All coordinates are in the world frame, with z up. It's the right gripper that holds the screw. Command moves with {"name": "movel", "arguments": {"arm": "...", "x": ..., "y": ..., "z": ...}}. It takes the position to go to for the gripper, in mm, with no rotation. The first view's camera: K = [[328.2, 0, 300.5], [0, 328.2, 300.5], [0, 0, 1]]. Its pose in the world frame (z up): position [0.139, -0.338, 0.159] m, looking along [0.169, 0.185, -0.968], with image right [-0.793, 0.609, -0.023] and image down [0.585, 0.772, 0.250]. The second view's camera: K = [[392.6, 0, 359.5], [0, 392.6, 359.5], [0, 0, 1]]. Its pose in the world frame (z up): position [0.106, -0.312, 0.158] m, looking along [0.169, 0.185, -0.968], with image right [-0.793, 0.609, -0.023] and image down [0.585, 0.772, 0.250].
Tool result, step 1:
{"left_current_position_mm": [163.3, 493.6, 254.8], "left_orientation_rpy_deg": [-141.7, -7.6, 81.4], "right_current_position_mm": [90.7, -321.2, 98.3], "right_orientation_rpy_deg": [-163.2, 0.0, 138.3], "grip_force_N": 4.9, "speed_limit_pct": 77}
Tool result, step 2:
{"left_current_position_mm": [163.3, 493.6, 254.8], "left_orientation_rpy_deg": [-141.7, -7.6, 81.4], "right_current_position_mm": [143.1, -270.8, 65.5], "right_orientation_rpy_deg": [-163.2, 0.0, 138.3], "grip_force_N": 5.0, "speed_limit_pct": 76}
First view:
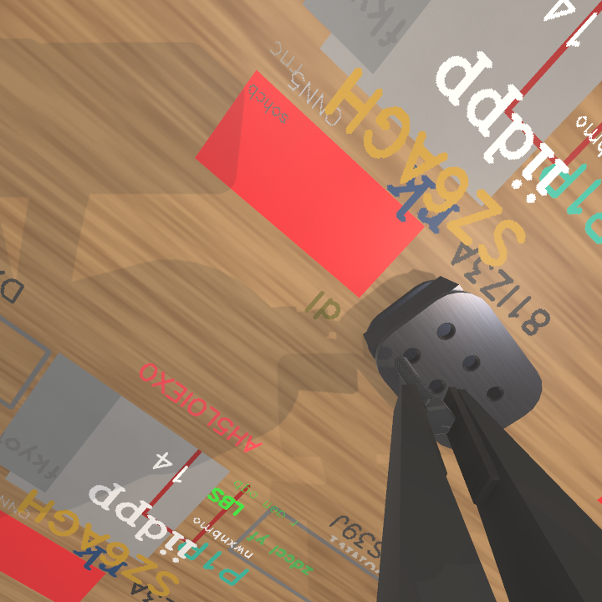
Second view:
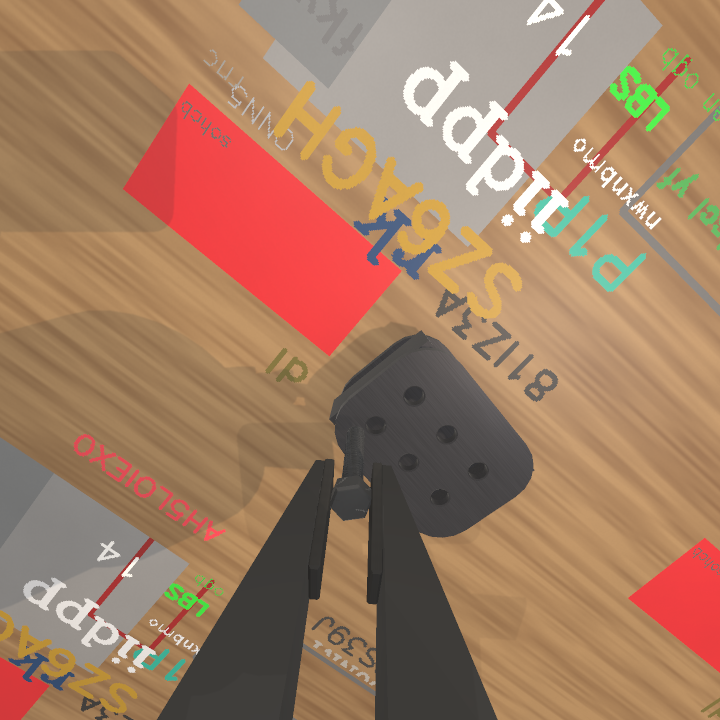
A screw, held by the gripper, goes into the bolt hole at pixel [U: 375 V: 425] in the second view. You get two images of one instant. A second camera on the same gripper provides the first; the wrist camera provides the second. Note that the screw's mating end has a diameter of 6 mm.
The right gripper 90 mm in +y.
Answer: {"name": "movel", "arguments": {"arm": "right", "x": 143.1, "y": -180.8, "z": 65.5}}
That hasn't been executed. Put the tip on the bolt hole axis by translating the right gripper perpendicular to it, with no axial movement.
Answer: {"name": "movel", "arguments": {"arm": "right", "x": 138.1, "y": -266.1, "z": 65.5}}
